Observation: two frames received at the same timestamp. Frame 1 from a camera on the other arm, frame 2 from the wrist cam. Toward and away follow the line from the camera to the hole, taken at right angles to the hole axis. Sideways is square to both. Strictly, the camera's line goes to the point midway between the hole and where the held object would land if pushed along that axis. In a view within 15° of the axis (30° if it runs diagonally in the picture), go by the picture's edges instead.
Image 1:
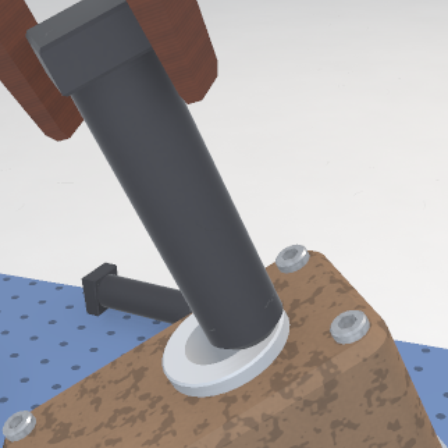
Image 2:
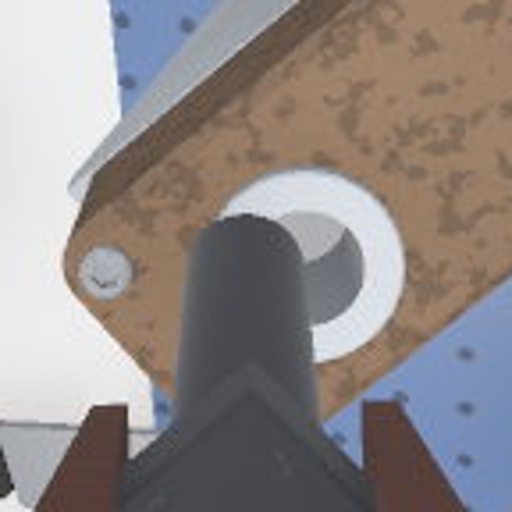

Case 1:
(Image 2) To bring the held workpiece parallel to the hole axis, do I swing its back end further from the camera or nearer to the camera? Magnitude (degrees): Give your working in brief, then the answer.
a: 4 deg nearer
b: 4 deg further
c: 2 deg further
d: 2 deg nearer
If it were straight, the held workpiece would be seen about 18° from end-on
It's seen about 22° from end-on
Its back end leans 22 - 18 = 4° further from the camera, so its tip points nearer to the camera
So: a

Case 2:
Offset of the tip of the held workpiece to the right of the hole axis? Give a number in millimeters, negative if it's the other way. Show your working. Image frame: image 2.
Tip at (245, 263), hole at (304, 269)
Gap along the axis ≈ 1.3 mm
Pushed straight in, it lands at (245, 260)
Its miss has a component of 58.5 px to the left
Scale that way ≈ 8.73 px/mm
Offset = 58.5 / 8.73 = 6.7 mm
So: -6.7

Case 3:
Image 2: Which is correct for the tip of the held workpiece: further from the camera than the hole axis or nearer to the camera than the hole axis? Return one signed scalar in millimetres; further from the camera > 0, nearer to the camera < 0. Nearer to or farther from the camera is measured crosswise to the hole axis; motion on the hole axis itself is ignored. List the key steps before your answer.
Image 2: tip at (245, 263), hole at (304, 269)
Image 1: tip at (249, 330), hole at (220, 335)
Let g be the gap along the axis, d the offset away from image 2's camera, and s the offset to the right in image 2
s ≈ -6.7 mm
In image 2 it looks -1.6 mm out along the axis: 0.32 g + 0.95 d + 0.06 s = -1.6
In image 1 it looks -1.9 mm out along the axis: 0.83 g + 0.45 d + 0.32 s = -1.9
Solving: g = 1.2 mm, d = -1.7 mm
So: -1.7

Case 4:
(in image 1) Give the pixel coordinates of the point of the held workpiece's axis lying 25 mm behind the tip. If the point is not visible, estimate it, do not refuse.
(182, 202)

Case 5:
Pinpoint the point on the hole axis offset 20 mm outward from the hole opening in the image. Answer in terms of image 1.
(163, 244)

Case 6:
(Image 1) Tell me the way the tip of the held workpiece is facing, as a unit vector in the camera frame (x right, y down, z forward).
[0.38, 0.71, 0.59]

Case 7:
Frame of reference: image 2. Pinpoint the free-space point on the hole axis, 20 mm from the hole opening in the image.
(315, 331)

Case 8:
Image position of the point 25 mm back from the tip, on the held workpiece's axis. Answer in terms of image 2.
(245, 359)

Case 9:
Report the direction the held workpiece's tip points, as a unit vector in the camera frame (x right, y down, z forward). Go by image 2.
[0.02, -0.23, 0.97]

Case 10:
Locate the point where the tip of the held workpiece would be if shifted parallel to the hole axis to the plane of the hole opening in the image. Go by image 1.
(253, 336)

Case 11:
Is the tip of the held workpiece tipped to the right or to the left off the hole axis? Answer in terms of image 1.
left
